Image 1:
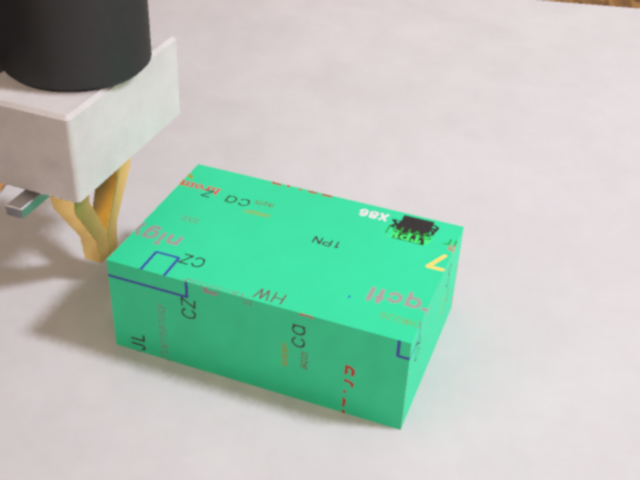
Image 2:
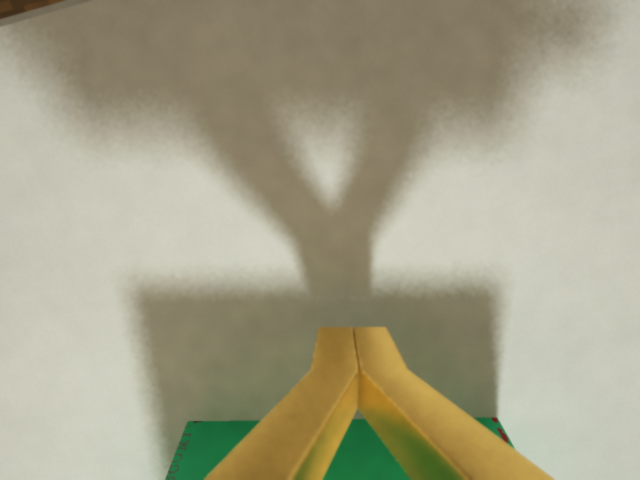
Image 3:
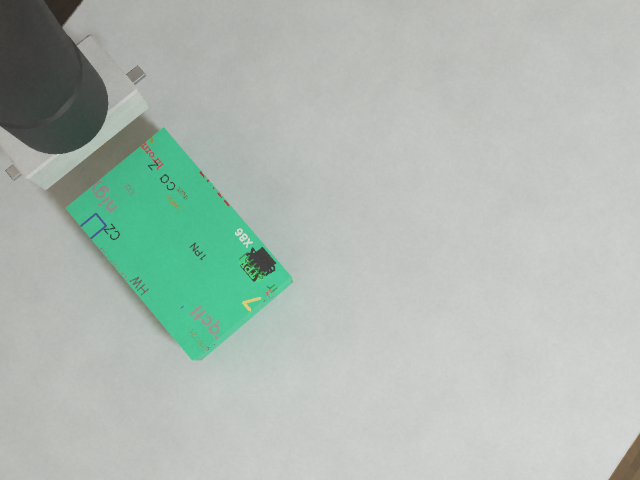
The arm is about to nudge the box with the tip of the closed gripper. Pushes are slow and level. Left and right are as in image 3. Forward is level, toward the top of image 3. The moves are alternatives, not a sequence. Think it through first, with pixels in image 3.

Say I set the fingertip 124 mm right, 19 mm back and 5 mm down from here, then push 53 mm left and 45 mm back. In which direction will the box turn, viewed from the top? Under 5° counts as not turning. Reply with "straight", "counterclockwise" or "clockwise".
Center of mass: [182, 246]
Path: [244, 166] to [181, 219]
Looking along the push, its line passes 22 mm right of the center of mass.
Pushing on the right turns it counterclockwise.
Answer: counterclockwise

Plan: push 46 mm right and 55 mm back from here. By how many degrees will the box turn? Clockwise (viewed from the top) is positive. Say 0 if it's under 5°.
Center of mass: [182, 246]
Path: [97, 142] to [150, 207]
Looking along the push, its line passes 1 mm right of the center of mass.
That leaves almost no lever to turn it.
Answer: 0

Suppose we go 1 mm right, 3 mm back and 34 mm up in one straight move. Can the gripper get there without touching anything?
Path of the gripper's tip: [97, 142] to [87, 137]
Height above the table: 15 mm to 49 mm
Nothing is in the way.
Answer: Yes.
